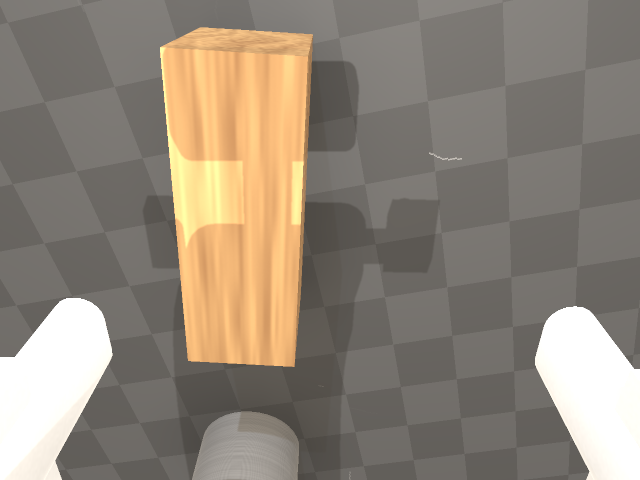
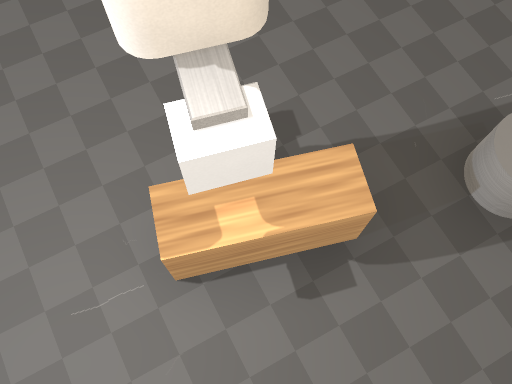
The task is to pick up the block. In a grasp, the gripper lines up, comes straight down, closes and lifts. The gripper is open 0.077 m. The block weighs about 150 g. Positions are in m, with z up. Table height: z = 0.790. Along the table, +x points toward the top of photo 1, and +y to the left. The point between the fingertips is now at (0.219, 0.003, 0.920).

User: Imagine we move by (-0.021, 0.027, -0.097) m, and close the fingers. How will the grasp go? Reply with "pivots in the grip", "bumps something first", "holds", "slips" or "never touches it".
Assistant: holds

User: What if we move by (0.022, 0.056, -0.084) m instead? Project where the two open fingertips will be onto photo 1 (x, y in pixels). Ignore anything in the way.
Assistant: (17, 99) and (267, 102)

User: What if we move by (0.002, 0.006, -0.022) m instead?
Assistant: (122, 257) and (476, 263)
